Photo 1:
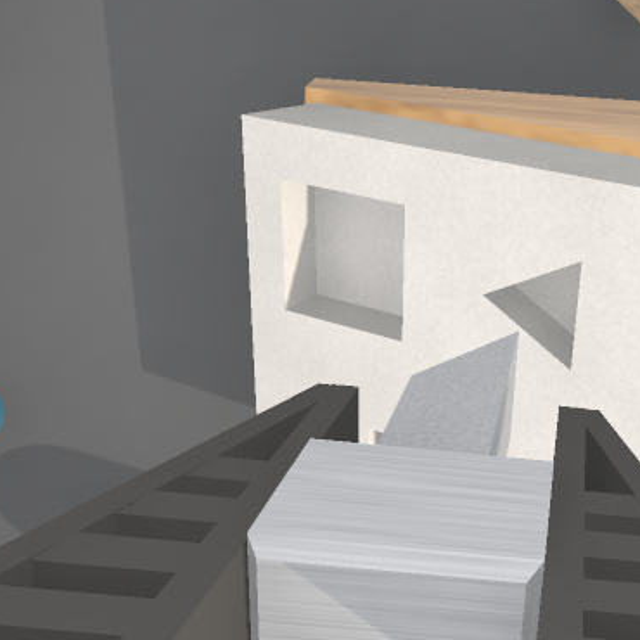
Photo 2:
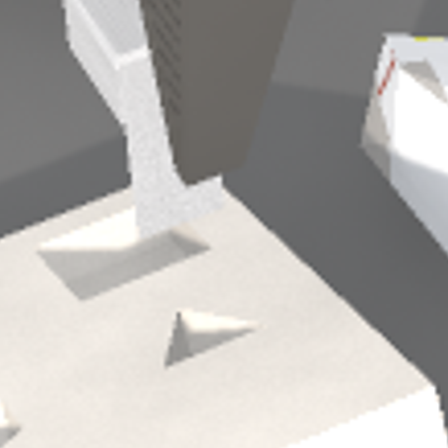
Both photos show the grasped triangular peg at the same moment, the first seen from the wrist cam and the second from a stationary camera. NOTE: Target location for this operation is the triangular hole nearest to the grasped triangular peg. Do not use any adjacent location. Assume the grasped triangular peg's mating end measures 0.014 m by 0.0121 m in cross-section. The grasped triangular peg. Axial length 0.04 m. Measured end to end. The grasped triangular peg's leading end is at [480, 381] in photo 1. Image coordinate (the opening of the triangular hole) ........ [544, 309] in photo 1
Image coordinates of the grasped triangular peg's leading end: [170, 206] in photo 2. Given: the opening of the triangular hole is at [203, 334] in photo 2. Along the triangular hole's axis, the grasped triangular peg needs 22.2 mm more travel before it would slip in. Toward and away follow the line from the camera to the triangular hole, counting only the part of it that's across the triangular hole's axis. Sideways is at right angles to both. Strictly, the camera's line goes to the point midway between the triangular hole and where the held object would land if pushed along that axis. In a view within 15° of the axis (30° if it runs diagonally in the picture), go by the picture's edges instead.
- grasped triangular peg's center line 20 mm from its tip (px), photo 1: [447, 487]
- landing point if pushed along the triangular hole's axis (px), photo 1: [551, 313]
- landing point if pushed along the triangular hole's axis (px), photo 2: [204, 337]
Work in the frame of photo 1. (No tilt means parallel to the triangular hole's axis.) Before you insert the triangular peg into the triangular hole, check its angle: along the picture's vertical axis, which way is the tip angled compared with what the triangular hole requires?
Up
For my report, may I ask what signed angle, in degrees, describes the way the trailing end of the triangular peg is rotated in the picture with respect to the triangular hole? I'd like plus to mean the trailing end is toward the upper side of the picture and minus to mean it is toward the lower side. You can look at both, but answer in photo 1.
-14°
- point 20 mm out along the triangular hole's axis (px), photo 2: [172, 216]
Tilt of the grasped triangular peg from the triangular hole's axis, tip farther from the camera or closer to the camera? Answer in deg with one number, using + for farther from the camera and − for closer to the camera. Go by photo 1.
13
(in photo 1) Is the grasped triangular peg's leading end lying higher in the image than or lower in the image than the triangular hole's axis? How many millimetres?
1 mm lower
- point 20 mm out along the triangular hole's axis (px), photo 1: [480, 369]
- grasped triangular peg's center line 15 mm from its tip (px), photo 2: [162, 131]
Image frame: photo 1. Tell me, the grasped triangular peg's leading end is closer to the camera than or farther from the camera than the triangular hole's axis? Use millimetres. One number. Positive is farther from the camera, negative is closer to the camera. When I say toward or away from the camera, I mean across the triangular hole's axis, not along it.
0
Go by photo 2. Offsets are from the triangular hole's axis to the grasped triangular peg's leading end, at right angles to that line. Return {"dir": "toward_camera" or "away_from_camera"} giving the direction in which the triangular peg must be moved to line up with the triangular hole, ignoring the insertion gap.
{"dir": "away_from_camera"}
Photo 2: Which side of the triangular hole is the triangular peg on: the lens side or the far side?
the lens side
